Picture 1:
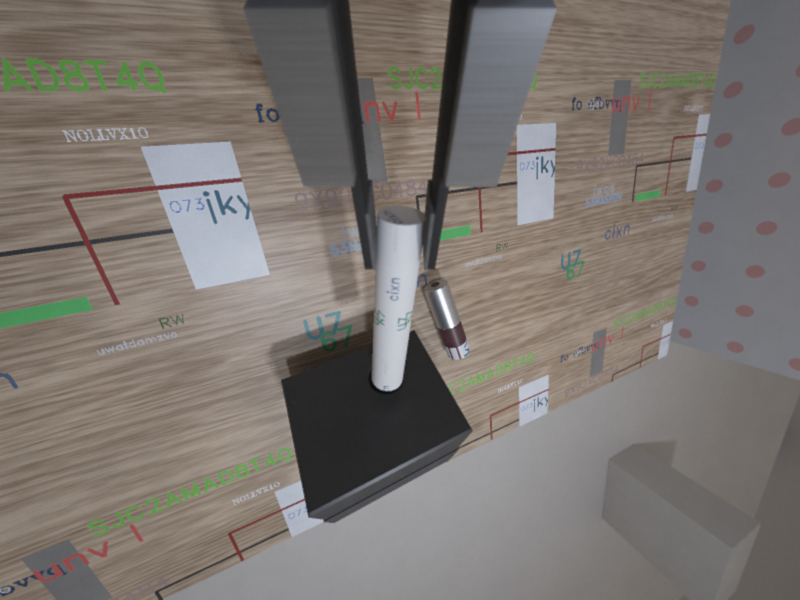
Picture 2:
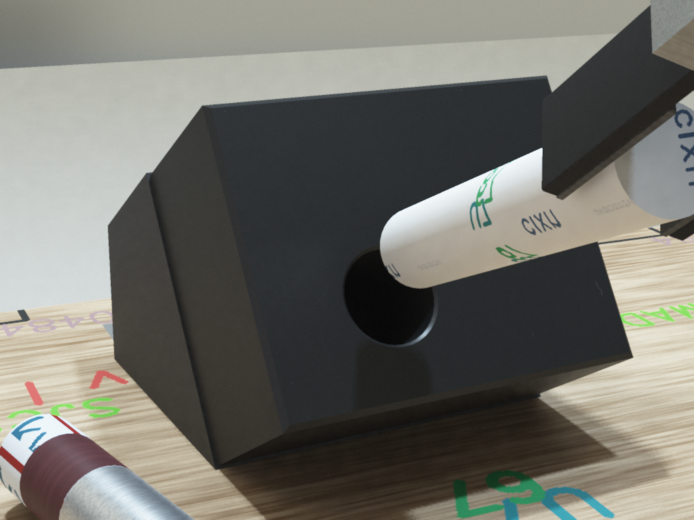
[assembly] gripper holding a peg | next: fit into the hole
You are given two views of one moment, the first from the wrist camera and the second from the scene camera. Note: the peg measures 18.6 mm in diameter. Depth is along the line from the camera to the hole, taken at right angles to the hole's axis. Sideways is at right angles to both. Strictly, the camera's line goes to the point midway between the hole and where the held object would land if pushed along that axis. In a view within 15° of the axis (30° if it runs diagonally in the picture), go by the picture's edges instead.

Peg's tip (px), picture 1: (387, 377)
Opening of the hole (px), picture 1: (386, 376)
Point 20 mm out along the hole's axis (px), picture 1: (385, 362)
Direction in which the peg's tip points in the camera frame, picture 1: [-0.08, 0.77, 0.63]
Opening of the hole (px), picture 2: (391, 295)
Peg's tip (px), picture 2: (418, 247)
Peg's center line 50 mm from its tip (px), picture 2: (514, 213)
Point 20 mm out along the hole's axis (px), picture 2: (429, 271)
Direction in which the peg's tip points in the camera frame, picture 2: [-0.31, 0.12, 0.94]
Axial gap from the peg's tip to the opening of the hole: 14.6 mm
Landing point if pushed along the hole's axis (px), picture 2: (391, 266)
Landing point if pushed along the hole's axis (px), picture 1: (387, 386)
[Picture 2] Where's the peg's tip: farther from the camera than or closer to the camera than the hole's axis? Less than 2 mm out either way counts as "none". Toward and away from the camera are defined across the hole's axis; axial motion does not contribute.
Farther
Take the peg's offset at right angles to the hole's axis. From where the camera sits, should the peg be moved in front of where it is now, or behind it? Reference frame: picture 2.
in front
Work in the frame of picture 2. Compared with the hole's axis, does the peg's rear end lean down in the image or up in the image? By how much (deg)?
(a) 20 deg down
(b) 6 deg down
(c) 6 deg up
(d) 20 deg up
b
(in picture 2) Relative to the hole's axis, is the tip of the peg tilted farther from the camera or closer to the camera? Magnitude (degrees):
Farther, 10 deg
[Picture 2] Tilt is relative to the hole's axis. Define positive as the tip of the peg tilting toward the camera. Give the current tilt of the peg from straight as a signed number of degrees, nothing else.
-10
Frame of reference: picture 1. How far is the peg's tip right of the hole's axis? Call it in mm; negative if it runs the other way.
0.8
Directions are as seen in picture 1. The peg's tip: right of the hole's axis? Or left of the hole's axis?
Right
